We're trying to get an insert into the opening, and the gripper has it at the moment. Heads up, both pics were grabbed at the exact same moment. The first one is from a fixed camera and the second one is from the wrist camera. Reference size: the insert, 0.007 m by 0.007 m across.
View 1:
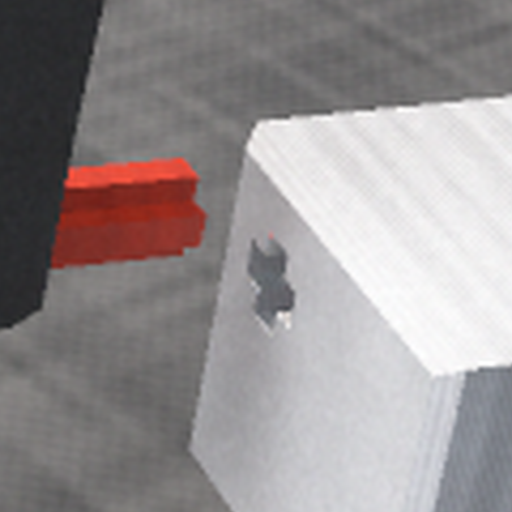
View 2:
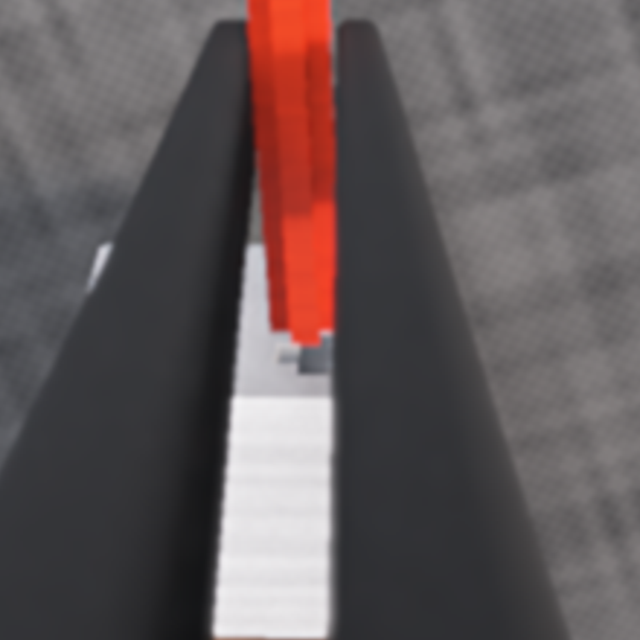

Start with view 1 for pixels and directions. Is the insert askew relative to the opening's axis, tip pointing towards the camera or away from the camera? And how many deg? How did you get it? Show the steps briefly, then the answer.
If it were straight, the insert would be seen about 65° from end-on
It's seen about 62° from end-on
Its rear end leans 65 - 62 = 3° towards the camera, so its tip points away from the camera
Final answer: away, 3 degrees
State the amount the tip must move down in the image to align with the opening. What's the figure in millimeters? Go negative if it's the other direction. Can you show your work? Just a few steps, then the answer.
Tip at (182, 206), opening at (270, 284)
Gap along the axis ≈ 9.1 mm
Pushed straight in, it lands at (290, 195)
Its miss has a component of 86.0 px up in the image
Scale that way ≈ 12.91 px/mm
Offset = 86.0 / 12.91 = 6.7 mm
Final answer: 6.7
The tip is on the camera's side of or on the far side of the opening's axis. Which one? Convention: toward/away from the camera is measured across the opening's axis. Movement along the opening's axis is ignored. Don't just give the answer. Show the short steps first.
View 1: tip at (182, 206), opening at (270, 284)
View 2: tip at (305, 323), opening at (313, 354)
Let g be the gap along the axis, d the offset away from view 1's camera, and s the offset downward in view 1
s ≈ -6.7 mm
In view 1 it looks 5.8 mm out along the axis: 0.9 g + 0.44 d + 0.01 s = 5.8
In view 2 it looks -0.7 mm across the axis (right is positive): 0.84 d - 0.55 s = -0.7
Solving: g = 9.1 mm, d = -5.2 mm
Final answer: camera's side
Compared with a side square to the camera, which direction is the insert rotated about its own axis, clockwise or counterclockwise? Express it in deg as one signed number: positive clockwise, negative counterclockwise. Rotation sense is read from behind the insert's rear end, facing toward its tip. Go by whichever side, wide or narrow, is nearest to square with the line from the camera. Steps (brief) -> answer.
Across its tip, its midline runs from (174, 246) to (190, 167)
Square to the camera, that would run from (187, 252) to (177, 161)
So it's rolled about 33° clockwise
Final answer: 33
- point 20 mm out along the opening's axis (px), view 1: (34, 311)
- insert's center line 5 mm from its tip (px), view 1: (123, 212)
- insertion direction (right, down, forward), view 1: [0.96, -0.08, 0.28]
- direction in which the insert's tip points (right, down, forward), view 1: [0.94, -0.07, 0.33]
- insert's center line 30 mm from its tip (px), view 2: (290, 45)
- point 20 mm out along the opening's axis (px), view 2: (313, 182)
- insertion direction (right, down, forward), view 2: [-0.02, 0.91, 0.42]
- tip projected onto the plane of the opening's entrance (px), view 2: (306, 402)
